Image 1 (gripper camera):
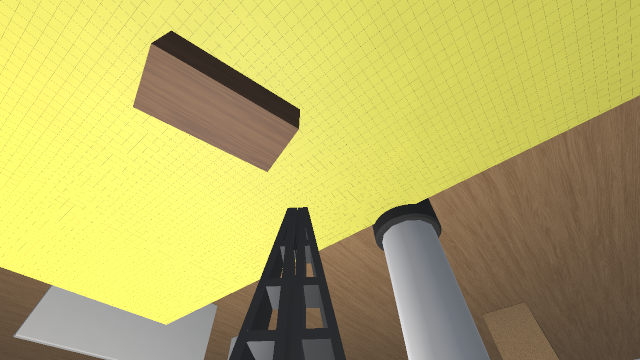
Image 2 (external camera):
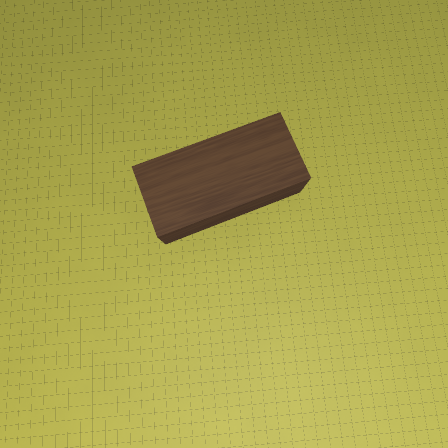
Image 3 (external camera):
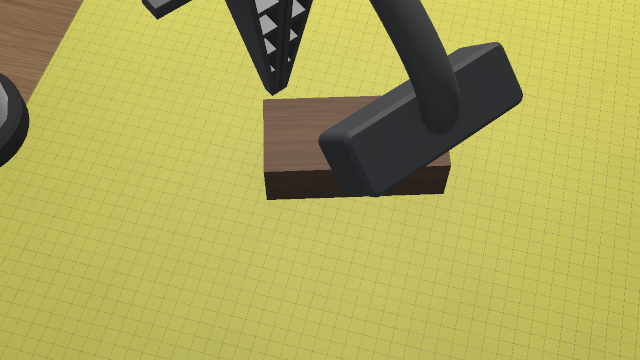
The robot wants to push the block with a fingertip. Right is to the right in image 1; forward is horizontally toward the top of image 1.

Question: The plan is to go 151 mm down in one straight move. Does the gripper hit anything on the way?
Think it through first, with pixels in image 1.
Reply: Path of the gripper's tip: (298, 212) to (303, 85)
Height above the table: 167 mm to 16 mm
Nothing is in the way.
Answer: No.
